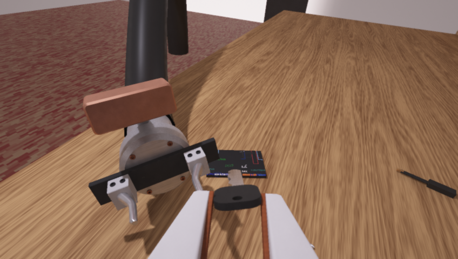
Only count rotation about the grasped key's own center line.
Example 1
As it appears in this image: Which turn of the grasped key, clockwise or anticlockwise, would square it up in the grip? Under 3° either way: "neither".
clockwise
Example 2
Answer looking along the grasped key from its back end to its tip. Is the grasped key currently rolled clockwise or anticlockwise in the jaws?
anticlockwise
